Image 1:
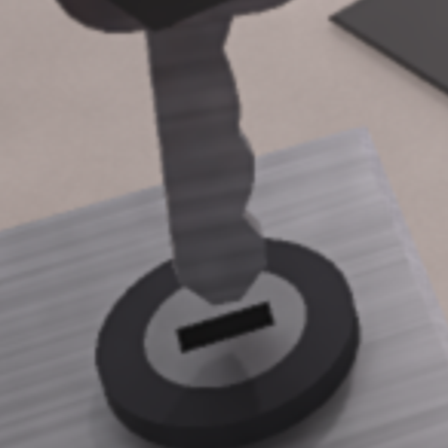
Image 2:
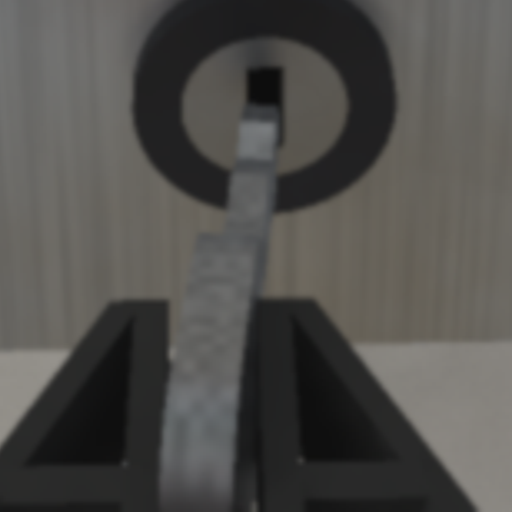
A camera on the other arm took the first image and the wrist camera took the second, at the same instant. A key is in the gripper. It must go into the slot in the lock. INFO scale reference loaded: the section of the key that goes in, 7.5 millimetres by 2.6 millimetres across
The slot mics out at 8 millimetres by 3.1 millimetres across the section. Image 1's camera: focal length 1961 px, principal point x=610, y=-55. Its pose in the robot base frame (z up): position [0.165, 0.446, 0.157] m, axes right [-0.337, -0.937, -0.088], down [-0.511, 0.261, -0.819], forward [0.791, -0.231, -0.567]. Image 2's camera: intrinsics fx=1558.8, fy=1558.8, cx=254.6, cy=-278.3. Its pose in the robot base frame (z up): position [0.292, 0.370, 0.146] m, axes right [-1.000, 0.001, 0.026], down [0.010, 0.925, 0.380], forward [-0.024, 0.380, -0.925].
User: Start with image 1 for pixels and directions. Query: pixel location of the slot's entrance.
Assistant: x=225, y=327
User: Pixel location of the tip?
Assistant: x=224, y=294
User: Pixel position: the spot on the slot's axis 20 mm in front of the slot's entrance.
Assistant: x=174, y=146
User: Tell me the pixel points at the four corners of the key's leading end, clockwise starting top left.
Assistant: x=208, y=287, x=235, y=282, x=241, y=300, x=213, y=305
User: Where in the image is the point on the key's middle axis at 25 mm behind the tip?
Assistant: x=195, y=32
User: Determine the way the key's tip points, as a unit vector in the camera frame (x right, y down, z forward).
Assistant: [0.00, 0.89, 0.45]
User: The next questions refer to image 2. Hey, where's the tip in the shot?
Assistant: x=262, y=126
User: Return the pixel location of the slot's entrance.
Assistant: x=264, y=108
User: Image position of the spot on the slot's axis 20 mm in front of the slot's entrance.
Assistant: x=273, y=282
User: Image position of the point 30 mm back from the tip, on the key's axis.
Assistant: x=226, y=377
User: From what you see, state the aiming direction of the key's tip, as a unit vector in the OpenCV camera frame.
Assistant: [0.08, -0.26, 0.96]
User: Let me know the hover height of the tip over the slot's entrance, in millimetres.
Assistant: 3.3 mm
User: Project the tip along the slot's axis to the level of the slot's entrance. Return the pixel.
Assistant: x=261, y=101
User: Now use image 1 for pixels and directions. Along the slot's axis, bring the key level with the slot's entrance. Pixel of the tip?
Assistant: x=232, y=322
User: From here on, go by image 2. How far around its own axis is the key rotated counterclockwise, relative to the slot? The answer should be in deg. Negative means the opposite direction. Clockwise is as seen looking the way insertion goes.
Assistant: -1
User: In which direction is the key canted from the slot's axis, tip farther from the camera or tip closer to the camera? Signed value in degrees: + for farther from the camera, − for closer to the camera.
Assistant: 8
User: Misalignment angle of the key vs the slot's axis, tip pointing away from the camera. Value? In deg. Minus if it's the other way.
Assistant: 8
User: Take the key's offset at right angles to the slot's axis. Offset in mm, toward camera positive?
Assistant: 0.7 mm
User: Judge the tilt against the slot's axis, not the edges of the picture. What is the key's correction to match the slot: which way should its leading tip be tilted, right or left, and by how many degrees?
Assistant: Left, 6 degrees
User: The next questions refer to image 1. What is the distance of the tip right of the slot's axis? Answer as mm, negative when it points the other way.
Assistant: 0.7
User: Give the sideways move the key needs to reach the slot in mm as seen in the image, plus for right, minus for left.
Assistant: -0.7 mm
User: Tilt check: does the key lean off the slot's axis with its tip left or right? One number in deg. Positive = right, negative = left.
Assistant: -7
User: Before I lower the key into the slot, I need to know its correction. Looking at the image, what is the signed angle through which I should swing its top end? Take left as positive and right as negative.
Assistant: 7°
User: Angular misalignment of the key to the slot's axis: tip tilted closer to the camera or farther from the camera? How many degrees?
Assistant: Closer, 6°
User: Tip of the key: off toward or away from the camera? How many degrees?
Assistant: Toward, 6°
